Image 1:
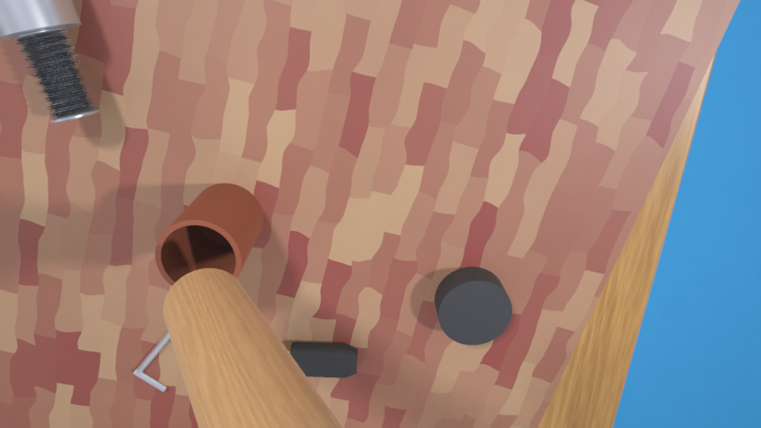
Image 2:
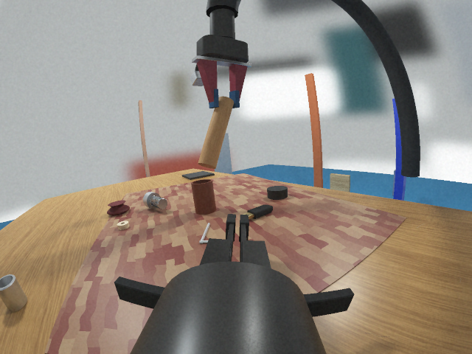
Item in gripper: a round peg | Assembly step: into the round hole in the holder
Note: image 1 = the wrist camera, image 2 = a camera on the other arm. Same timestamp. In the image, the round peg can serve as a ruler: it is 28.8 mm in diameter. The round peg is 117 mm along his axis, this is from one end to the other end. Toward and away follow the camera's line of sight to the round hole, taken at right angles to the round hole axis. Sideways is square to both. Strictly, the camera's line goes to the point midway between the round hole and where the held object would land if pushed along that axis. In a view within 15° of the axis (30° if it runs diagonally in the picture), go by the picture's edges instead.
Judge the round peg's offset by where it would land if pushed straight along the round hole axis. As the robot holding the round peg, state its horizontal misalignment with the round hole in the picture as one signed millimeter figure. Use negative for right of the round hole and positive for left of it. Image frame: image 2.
-11 mm

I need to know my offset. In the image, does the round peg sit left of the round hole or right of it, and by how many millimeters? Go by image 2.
Right of it, 11 mm

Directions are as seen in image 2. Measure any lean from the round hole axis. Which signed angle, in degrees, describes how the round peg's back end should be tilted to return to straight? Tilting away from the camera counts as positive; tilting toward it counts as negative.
-17°

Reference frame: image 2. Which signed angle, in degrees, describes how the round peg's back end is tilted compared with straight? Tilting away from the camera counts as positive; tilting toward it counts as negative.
+17°

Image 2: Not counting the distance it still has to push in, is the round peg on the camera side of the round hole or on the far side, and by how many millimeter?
On the camera side, 3 mm.

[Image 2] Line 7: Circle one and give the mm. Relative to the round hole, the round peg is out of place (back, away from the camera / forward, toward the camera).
Forward, toward the camera, 3 mm

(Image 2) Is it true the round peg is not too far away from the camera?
Yes

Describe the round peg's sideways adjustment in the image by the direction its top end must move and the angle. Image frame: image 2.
Left, 22°

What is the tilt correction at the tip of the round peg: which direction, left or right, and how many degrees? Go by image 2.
Right, 22°

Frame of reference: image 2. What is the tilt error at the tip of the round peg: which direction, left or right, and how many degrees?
Left, 22°
